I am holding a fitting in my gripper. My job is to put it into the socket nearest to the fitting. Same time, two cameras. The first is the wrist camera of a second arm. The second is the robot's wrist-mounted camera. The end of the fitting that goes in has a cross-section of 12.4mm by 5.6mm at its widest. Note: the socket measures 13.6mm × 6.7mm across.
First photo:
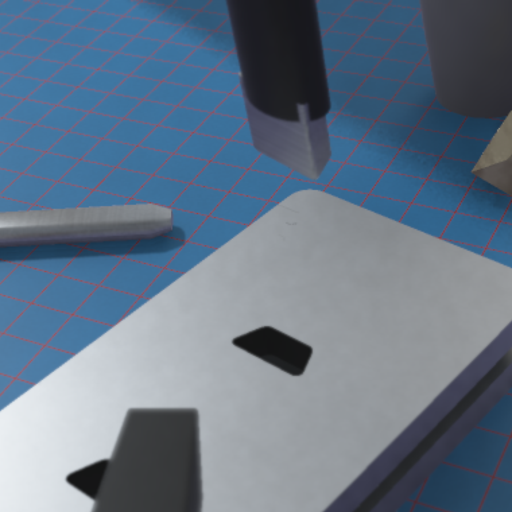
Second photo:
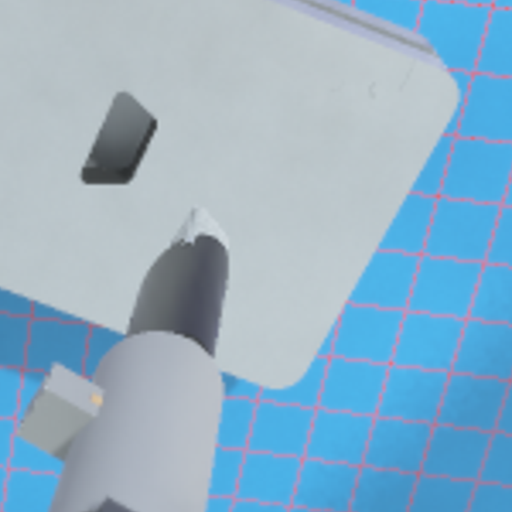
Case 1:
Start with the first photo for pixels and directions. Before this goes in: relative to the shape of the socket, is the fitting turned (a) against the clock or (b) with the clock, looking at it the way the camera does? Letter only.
b
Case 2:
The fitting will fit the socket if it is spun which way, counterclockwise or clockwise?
counterclockwise
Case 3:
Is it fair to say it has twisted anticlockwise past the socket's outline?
No
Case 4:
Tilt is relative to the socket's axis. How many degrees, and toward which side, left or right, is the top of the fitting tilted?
5.5 degrees, left
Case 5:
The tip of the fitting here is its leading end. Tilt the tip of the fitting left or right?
Left
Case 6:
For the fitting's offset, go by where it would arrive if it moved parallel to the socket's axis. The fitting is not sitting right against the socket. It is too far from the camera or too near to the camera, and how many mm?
Too far from the camera, by 6.1 mm.
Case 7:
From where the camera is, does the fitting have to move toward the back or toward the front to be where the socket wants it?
front
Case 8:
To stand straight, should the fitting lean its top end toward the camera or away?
away
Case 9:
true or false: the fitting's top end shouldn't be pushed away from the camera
false
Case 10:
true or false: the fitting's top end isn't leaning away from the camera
true
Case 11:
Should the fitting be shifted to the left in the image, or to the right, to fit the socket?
It should be shifted to the left.
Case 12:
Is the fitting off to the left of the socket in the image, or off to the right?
It's off to the right.
